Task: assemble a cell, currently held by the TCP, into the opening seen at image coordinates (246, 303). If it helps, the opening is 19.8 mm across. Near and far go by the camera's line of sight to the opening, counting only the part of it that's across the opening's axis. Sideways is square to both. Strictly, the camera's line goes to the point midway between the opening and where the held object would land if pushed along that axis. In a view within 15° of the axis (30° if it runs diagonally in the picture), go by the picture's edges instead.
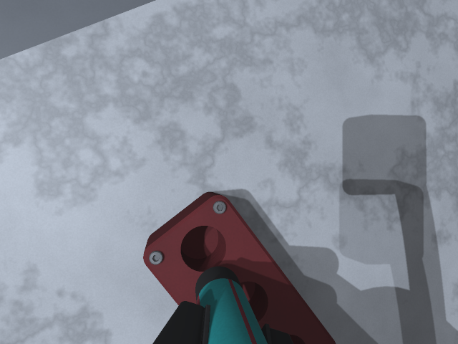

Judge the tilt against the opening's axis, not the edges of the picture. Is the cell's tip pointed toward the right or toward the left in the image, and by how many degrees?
Toward the right, 4°
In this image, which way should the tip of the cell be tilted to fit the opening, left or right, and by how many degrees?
Left, 4 degrees
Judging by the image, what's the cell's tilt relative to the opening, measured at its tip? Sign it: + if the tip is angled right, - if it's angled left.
4°
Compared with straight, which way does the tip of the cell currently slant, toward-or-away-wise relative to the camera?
Toward the camera
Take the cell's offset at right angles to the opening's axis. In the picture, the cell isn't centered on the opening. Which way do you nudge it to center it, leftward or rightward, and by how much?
Rightward, 7.5 mm
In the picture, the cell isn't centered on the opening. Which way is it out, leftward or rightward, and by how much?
Leftward, 7.5 mm
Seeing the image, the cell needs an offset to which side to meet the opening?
The right
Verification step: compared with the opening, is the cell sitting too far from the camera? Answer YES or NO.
NO
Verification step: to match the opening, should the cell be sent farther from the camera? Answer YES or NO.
YES
